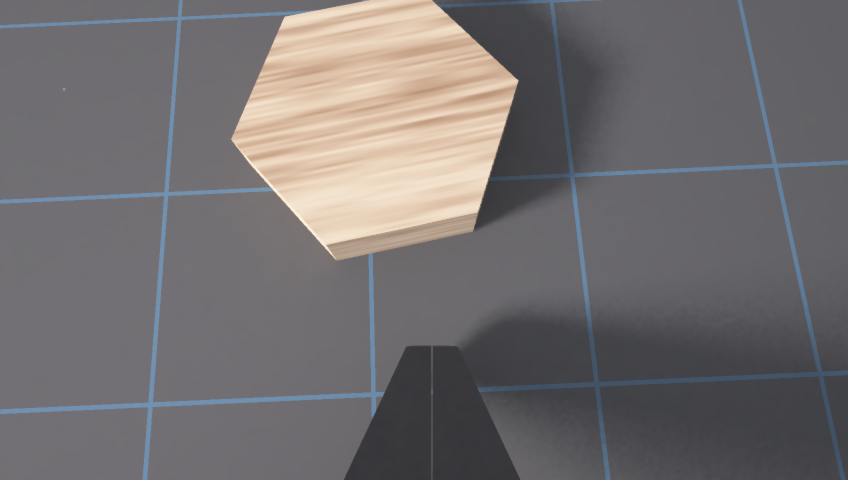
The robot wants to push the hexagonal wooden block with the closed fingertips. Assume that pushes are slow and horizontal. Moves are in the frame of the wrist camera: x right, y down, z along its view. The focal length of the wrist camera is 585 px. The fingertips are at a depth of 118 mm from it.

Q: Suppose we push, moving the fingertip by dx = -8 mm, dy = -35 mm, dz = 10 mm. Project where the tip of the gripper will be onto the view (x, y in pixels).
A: (393, 192)

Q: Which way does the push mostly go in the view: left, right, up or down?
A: up

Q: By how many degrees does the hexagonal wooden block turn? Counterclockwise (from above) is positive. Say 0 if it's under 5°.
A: 0

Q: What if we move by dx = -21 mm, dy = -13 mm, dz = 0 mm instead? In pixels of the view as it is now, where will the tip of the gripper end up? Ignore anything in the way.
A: (329, 295)

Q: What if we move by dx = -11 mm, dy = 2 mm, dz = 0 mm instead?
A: (375, 370)

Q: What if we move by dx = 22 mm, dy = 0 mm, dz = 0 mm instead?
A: (542, 361)
